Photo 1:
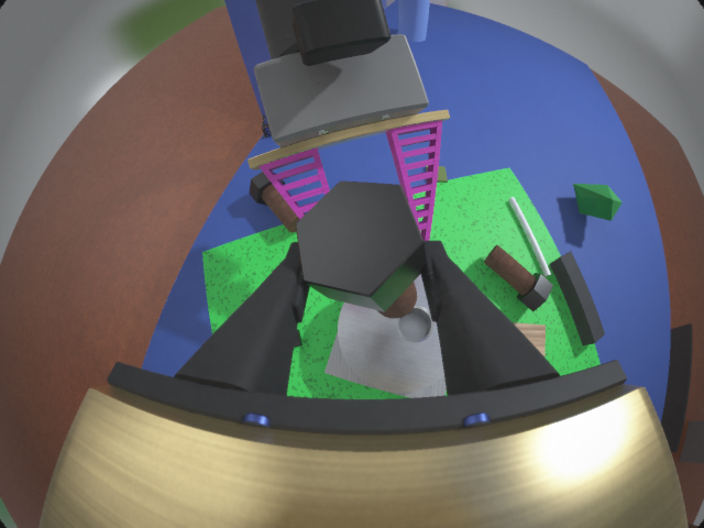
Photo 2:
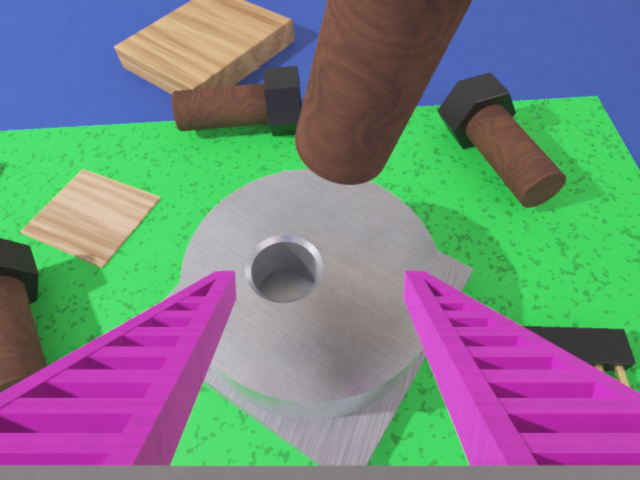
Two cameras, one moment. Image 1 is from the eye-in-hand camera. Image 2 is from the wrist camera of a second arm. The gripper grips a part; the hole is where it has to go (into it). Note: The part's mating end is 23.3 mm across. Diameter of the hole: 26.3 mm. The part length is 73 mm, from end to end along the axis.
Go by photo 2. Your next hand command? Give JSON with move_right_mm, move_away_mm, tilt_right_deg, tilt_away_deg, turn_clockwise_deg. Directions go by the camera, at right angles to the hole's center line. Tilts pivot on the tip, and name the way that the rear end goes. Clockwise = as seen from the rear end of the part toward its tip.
{"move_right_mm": -17.9, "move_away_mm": 8.5, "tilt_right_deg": -11, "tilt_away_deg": 3, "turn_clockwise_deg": 0}
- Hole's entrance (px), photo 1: (415, 323)
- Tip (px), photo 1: (394, 296)
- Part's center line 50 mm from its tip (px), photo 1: (372, 260)
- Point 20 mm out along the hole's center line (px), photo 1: (418, 319)
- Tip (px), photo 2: (341, 145)
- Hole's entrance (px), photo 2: (284, 267)
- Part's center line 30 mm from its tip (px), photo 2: (380, 42)
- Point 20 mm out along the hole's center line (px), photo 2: (281, 240)
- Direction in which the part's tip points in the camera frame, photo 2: [-0.20, 0.48, 0.85]
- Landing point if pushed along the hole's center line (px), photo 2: (330, 286)
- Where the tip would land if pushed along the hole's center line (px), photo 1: (390, 321)

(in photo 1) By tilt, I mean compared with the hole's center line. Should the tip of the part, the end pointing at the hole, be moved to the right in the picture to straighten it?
No

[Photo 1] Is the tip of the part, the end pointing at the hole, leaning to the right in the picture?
Yes
